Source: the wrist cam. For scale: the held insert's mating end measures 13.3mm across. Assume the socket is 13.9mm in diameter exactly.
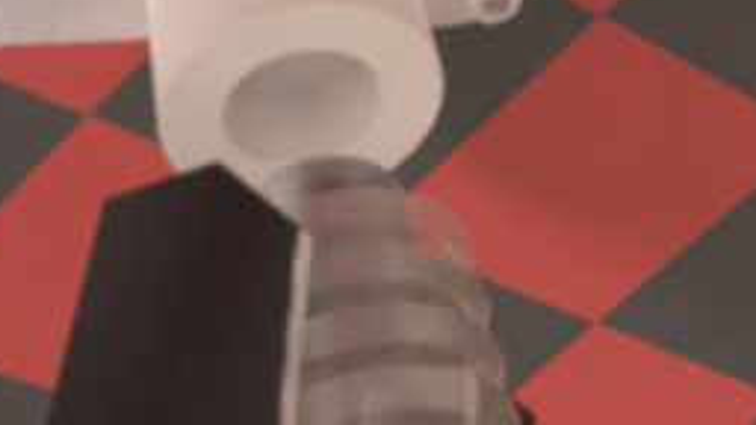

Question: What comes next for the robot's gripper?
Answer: It's lined up and straight, so push it straight in.
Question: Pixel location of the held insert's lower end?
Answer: (321, 209)
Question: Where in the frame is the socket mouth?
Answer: (303, 108)
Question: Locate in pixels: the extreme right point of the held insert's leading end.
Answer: (398, 191)
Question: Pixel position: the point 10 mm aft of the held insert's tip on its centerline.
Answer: (341, 315)
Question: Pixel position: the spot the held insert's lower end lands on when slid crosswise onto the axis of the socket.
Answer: (321, 209)
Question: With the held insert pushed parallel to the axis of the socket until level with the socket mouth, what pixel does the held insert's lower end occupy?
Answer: (303, 108)
